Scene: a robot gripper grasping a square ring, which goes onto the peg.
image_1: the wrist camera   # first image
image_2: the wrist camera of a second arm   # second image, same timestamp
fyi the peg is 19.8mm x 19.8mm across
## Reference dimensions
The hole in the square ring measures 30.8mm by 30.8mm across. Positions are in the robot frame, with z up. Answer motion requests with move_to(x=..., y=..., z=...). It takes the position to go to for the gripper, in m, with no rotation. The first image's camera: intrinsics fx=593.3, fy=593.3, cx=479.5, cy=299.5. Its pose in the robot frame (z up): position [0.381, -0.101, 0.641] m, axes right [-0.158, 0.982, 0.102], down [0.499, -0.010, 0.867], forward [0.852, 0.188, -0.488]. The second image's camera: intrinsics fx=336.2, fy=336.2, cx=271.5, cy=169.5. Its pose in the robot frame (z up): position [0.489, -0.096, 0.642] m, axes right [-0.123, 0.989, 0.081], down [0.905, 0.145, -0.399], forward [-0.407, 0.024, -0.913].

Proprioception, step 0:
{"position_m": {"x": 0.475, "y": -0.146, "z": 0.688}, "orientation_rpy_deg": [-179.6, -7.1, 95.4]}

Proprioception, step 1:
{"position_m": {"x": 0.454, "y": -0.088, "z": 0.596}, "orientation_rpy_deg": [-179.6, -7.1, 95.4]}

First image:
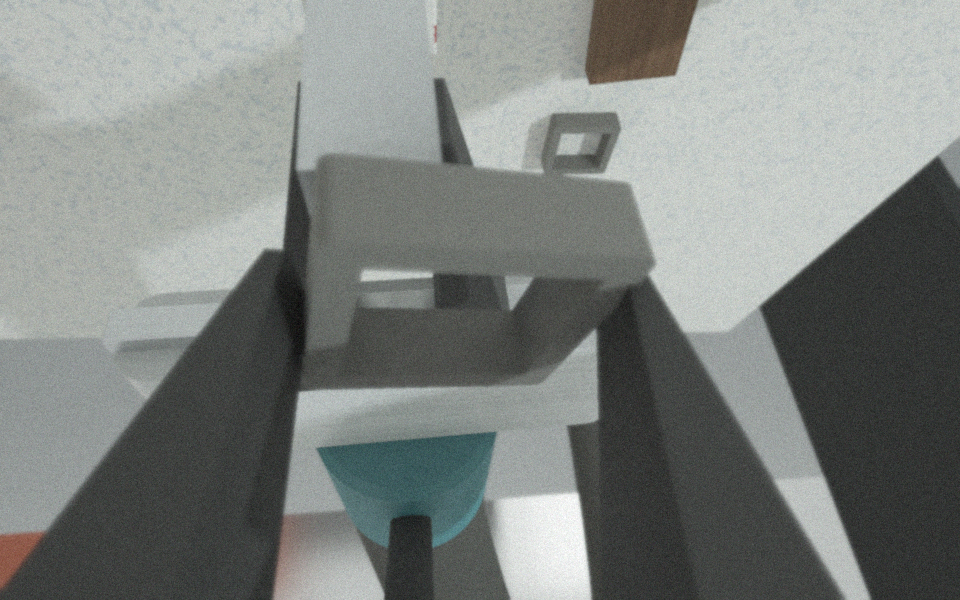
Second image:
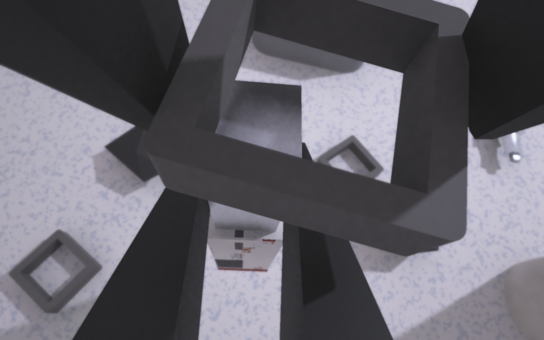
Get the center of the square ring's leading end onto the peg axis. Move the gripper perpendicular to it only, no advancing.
move_to(x=0.453, y=-0.099, z=0.596)
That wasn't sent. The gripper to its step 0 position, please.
move_to(x=0.475, y=-0.146, z=0.688)
